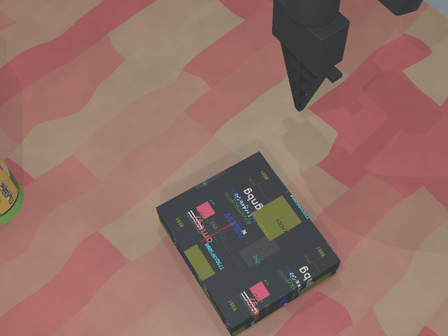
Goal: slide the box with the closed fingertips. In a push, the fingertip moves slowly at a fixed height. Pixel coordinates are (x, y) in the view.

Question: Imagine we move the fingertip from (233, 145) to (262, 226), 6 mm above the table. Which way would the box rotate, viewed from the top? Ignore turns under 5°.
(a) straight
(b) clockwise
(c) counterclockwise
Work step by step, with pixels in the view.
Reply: In the view, it goes mostly down.
The center of mass is at (246, 240).
The push's line passes right of the center of mass.
Pushing down, right of the center of mass, turns it clockwise.
Answer: b
